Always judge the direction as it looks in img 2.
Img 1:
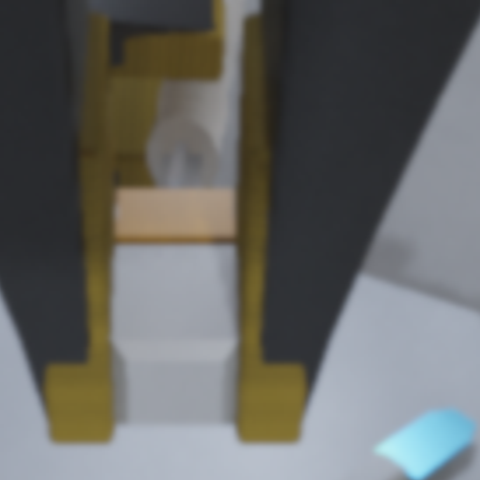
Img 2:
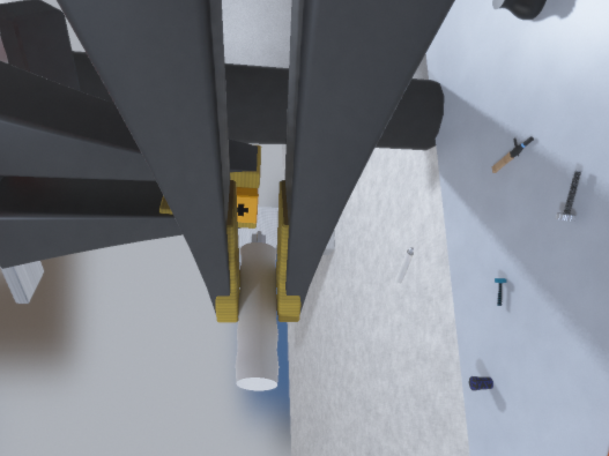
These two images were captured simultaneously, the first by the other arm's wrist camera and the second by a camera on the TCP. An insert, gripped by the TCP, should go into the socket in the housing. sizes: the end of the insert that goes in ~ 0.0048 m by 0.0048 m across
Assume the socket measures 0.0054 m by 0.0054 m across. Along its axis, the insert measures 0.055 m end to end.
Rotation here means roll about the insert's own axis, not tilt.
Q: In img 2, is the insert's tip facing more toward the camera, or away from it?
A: Away

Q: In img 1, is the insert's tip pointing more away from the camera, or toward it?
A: Toward

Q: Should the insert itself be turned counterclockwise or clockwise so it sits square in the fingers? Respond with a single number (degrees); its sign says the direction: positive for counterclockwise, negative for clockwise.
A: 8

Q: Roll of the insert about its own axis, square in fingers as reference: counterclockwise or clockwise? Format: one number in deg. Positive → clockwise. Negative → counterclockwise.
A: 8
